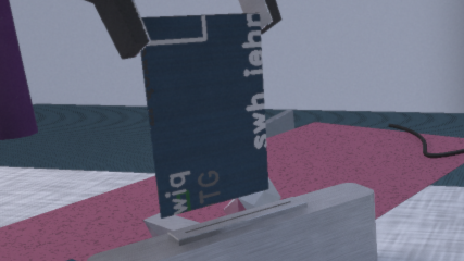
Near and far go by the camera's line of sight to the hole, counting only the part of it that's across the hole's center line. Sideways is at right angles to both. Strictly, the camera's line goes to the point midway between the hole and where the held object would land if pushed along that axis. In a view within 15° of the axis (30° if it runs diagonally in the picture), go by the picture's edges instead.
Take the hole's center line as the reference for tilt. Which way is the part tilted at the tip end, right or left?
Left

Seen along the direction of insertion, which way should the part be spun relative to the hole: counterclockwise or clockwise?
It should be spun clockwise.

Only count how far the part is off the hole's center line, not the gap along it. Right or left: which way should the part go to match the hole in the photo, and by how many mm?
Right, 9.4 mm

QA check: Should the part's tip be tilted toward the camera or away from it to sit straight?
The tip should be tilted 3° toward the camera.

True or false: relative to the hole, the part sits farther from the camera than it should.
False
